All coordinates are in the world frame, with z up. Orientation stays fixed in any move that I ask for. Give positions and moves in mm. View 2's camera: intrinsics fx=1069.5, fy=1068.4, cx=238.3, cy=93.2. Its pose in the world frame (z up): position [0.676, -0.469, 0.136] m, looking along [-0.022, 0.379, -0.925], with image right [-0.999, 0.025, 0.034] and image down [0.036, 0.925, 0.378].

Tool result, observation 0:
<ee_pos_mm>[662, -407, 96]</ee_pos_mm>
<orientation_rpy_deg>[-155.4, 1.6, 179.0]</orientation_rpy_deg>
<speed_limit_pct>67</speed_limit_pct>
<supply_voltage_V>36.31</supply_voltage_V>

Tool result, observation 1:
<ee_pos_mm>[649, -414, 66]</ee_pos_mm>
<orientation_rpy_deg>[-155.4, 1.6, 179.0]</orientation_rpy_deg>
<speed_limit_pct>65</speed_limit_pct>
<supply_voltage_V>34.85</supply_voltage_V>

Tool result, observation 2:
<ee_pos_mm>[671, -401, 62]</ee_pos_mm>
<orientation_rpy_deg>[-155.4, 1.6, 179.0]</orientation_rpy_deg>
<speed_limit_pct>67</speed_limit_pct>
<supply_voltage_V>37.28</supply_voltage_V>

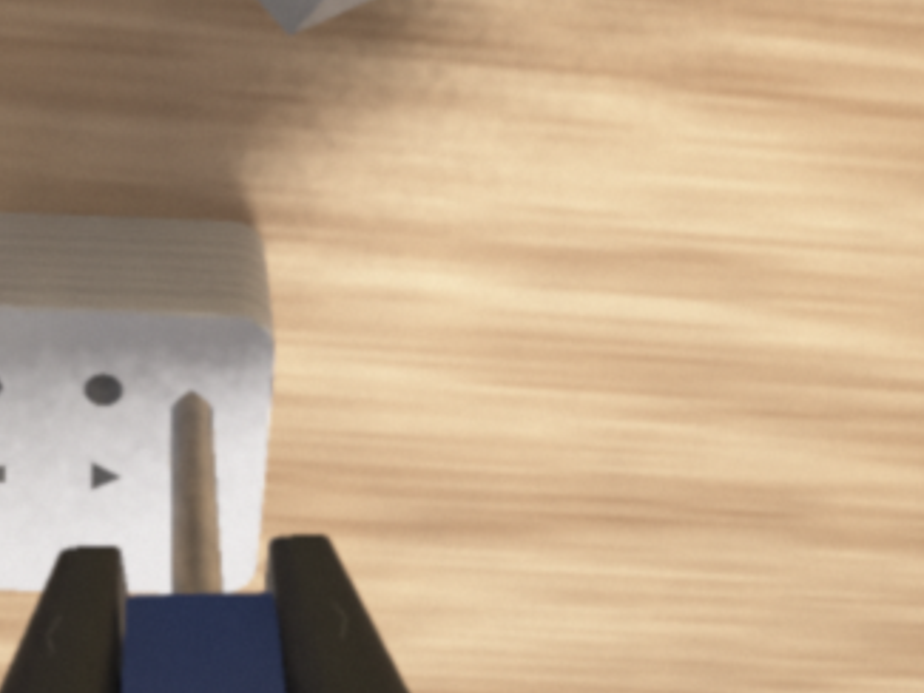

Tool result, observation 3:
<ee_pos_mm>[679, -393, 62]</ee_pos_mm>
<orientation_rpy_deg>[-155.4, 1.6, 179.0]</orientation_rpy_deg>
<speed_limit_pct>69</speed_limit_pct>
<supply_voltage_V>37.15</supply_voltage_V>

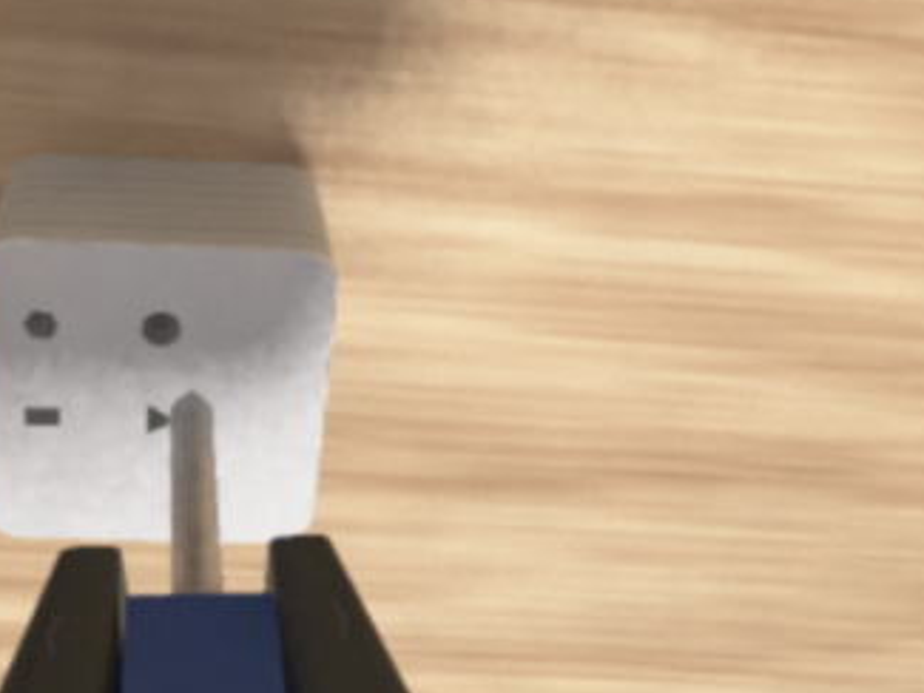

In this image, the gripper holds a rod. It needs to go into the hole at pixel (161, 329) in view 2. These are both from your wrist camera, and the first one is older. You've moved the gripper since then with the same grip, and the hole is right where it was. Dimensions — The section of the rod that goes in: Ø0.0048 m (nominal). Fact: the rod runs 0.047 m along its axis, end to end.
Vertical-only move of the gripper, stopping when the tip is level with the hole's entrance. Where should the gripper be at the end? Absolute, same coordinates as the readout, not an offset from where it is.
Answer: [679, -393, 49]
